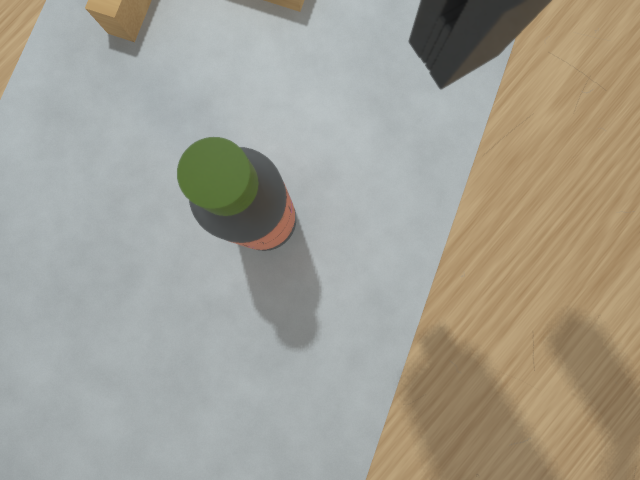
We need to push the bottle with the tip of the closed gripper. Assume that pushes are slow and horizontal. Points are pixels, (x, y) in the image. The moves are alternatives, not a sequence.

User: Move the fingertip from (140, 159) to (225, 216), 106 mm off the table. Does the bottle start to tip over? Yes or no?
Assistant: Yes

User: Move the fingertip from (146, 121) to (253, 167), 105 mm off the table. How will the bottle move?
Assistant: It starts to tip over.
